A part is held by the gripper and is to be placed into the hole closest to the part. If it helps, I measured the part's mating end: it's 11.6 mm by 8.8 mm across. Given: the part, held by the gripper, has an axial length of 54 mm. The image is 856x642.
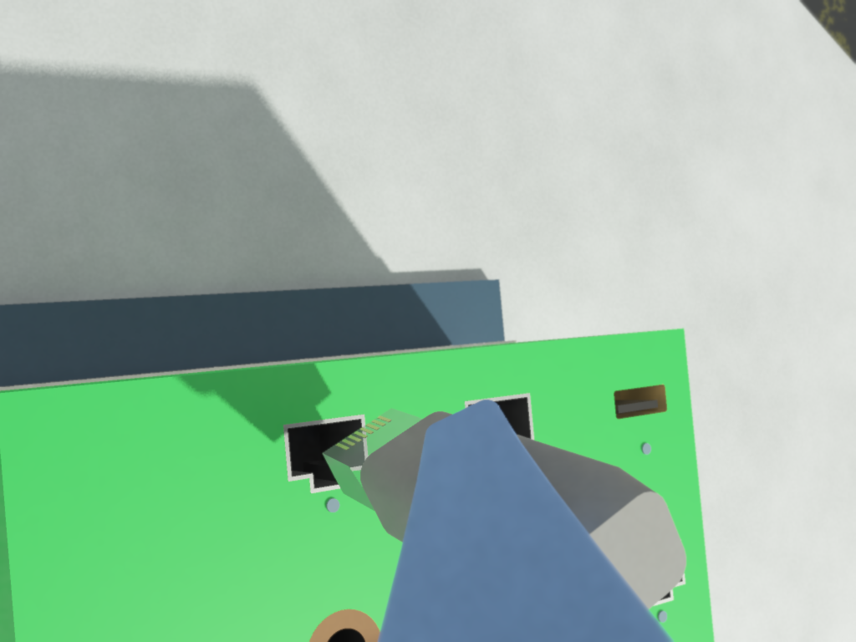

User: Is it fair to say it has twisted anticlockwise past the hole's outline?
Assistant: Yes
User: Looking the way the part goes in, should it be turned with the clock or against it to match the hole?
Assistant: With it
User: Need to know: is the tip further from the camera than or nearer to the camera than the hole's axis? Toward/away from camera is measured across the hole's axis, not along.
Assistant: Further
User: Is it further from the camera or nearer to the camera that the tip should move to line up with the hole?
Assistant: Nearer
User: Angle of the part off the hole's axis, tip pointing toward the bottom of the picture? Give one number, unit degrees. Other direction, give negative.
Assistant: -8.7
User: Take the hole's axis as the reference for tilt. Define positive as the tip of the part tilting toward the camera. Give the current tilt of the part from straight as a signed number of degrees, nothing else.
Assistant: -1.6
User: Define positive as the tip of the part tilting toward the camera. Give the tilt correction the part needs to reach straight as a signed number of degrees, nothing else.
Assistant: 1.6
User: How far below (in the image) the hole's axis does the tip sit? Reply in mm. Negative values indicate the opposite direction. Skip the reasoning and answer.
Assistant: 0
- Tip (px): (366, 449)
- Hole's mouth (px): (327, 447)
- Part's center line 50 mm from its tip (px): (596, 552)
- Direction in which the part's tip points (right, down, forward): [-0.48, -0.08, 0.87]
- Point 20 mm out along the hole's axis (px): (395, 453)
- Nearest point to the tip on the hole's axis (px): (359, 450)
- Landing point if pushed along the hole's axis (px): (334, 447)
